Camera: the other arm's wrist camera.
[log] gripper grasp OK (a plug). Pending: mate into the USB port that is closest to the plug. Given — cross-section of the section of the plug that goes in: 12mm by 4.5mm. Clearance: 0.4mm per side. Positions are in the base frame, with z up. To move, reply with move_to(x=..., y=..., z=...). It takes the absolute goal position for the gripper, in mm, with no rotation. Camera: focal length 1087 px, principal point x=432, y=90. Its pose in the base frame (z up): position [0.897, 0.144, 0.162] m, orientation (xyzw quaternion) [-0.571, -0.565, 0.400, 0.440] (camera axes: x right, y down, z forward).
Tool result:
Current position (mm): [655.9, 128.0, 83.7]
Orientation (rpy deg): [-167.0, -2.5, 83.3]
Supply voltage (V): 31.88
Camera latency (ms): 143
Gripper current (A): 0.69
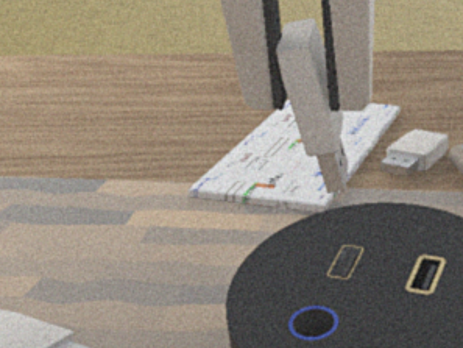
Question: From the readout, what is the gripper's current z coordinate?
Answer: 83.7 mm

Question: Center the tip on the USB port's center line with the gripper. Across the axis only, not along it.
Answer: move_to(x=649.8, y=127.8, z=85.1)
